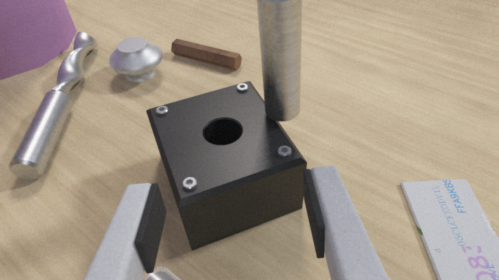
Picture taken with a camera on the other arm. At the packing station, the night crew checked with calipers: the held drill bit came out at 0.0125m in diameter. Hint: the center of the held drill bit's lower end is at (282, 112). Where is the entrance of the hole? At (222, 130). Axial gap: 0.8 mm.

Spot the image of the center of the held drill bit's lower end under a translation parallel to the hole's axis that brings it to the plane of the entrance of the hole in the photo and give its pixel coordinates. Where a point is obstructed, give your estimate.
(282, 113)
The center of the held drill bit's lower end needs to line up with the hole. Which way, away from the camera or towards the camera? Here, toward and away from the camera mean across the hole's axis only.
Towards
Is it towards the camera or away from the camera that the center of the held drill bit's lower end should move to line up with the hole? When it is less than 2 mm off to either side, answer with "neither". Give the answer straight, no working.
Towards
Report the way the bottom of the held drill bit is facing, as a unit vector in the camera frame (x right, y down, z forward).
[0.08, 0.68, 0.73]
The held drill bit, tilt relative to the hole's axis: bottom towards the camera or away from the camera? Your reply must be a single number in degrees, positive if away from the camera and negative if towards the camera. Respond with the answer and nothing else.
1
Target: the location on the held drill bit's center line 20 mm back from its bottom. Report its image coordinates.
(281, 65)
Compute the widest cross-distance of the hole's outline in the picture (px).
38
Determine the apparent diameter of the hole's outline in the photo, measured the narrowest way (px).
26
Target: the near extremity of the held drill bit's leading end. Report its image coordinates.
(283, 121)
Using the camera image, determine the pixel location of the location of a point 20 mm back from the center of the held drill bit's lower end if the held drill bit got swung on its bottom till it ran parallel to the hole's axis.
(284, 64)
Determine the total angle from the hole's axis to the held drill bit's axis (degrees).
3
